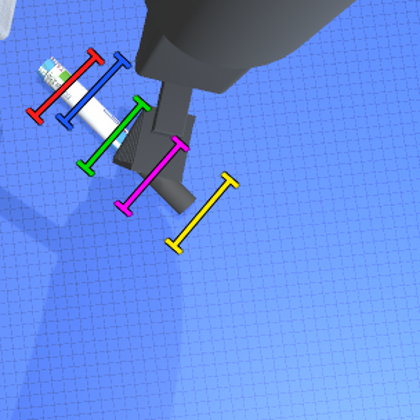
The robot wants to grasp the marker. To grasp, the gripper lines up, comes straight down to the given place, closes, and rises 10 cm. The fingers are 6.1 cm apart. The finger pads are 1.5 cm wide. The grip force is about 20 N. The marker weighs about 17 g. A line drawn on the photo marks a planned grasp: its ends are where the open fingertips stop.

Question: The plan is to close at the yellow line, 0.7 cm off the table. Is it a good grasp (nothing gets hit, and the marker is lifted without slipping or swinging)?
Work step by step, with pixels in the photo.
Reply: Open fingertips: [173, 246] and [230, 179]
Way in: clear.
Between the pads: nothing. They close 0.2 cm to the side of it.
Answer: No.
